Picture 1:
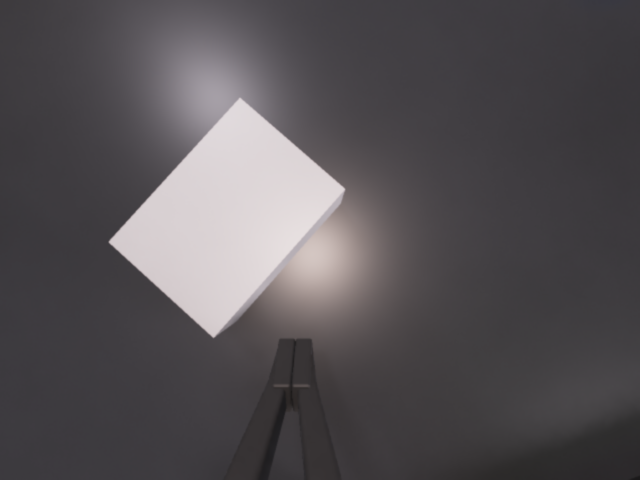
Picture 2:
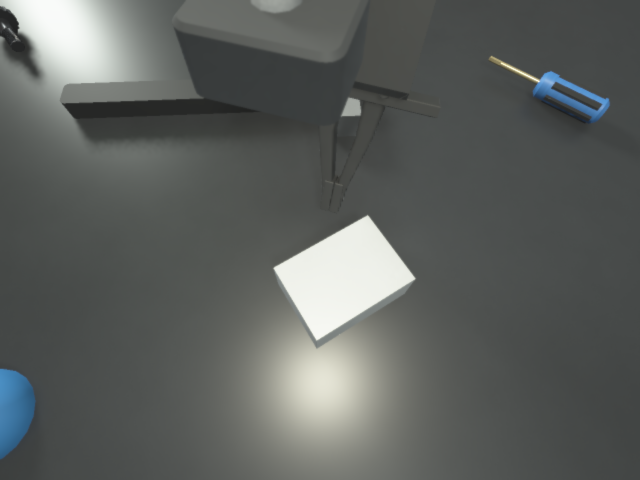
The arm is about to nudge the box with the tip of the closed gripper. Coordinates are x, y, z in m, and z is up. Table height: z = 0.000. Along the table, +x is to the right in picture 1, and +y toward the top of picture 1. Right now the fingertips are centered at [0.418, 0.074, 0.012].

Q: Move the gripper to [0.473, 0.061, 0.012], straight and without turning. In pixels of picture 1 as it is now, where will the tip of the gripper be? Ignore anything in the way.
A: [444, 384]

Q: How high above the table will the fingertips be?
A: 0.012 m

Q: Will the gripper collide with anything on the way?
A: No.
